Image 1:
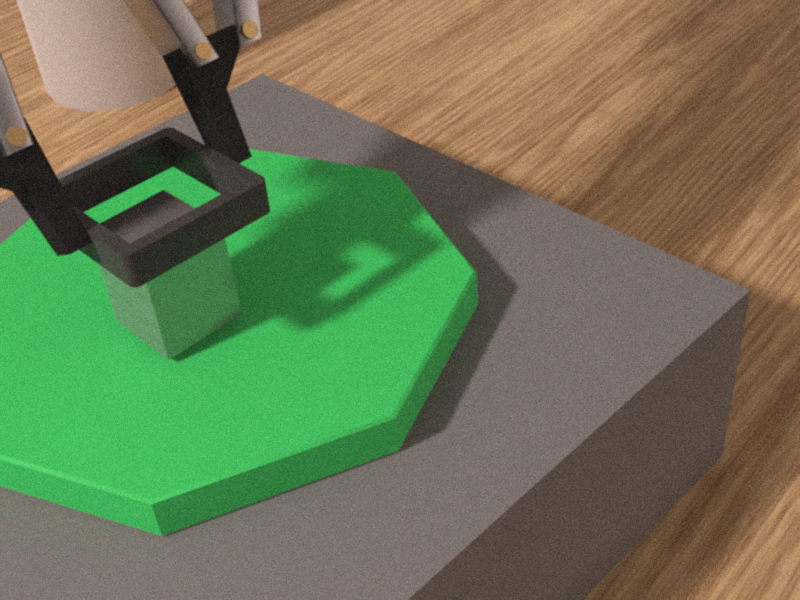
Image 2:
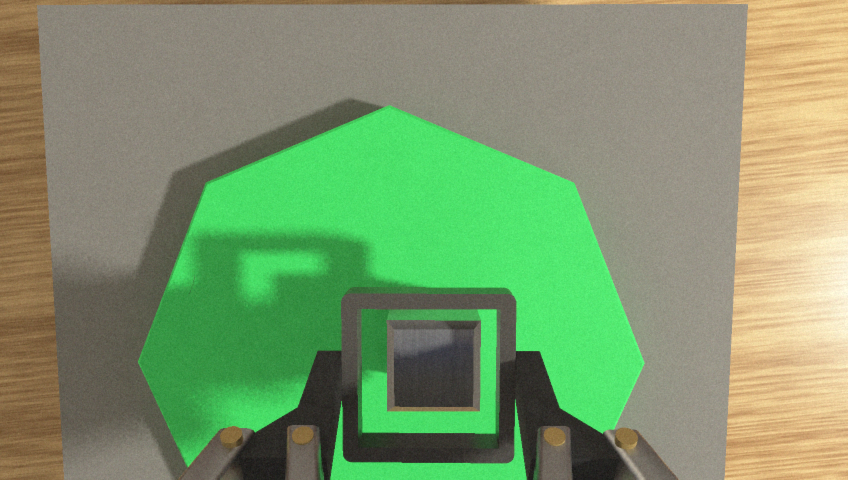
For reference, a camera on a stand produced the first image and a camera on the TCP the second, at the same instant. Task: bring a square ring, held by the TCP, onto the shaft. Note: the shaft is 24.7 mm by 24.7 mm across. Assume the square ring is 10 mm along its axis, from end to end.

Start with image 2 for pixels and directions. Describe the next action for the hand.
It's lined up and straight, so guide it straight on.
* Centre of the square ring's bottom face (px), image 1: [157, 217]
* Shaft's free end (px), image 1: [153, 221]
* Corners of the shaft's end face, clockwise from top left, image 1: [96, 224], [162, 189], [209, 217], [142, 255]
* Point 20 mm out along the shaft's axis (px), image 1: [134, 153]
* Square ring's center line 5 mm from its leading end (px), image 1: [153, 201]
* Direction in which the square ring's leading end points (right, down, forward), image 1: [0.06, 0.77, 0.63]
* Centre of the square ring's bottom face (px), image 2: [428, 368]
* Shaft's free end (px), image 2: [433, 368]
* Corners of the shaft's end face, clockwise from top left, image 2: [393, 329], [473, 329], [473, 406], [394, 406]
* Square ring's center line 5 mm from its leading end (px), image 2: [428, 373]
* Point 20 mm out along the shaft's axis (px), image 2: [434, 393]
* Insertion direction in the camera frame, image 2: [0.01, -0.10, 0.99]
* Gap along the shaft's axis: 0.4 mm
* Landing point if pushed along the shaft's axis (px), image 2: [428, 367]
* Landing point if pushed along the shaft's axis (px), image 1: [157, 219]
